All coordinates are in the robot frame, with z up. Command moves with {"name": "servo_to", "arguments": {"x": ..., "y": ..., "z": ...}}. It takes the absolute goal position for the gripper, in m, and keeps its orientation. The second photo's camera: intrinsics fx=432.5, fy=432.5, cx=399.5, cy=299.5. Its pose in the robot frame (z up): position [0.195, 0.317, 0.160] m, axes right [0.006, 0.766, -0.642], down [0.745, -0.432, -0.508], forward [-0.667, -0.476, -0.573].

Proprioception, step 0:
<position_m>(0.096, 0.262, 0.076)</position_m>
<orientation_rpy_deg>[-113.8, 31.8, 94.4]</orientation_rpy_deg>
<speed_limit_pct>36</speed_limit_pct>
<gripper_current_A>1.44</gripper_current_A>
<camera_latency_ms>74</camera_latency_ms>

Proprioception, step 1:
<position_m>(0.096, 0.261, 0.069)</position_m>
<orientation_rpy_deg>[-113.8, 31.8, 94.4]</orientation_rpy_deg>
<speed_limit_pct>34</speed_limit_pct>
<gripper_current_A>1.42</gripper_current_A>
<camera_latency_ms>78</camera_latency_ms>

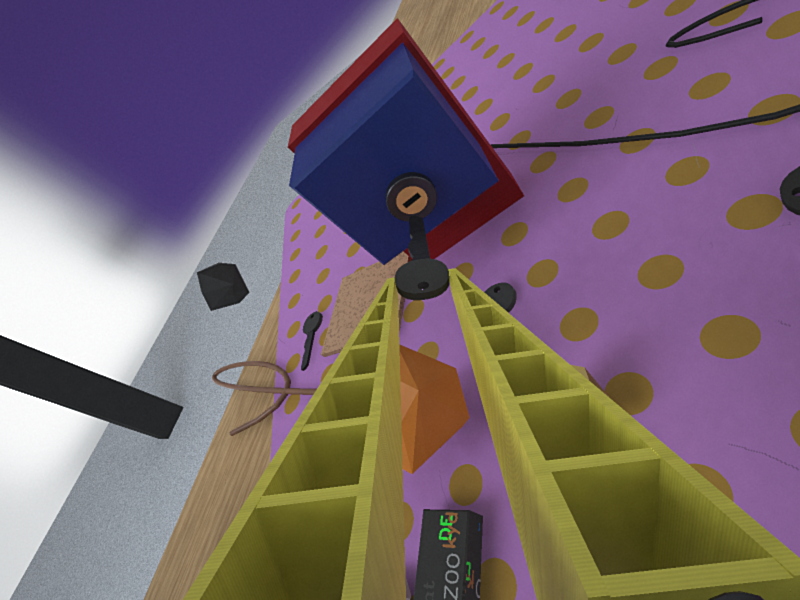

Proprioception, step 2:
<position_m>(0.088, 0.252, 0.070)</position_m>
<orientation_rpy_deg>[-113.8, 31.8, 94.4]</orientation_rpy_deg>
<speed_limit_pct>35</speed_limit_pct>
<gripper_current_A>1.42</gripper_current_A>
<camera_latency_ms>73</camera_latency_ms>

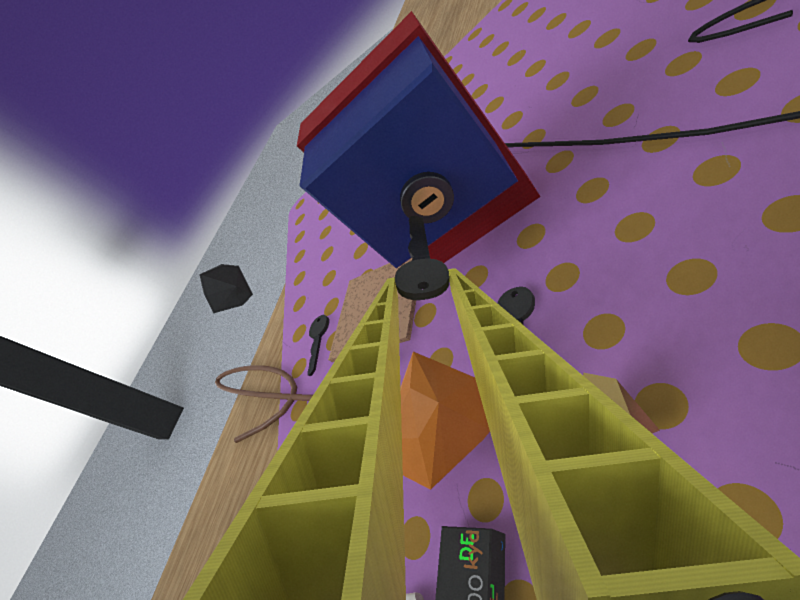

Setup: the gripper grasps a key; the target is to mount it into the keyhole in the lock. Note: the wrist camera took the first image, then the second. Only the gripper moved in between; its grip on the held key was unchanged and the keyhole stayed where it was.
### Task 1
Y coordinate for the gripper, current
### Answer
0.252
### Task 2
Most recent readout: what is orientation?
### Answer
[-113.8, 31.8, 94.4]
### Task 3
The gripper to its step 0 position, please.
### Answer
{"name": "servo_to", "arguments": {"x": 0.096, "y": 0.262, "z": 0.076}}
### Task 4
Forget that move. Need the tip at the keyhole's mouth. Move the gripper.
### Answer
{"name": "servo_to", "arguments": {"x": 0.081, "y": 0.259, "z": 0.069}}
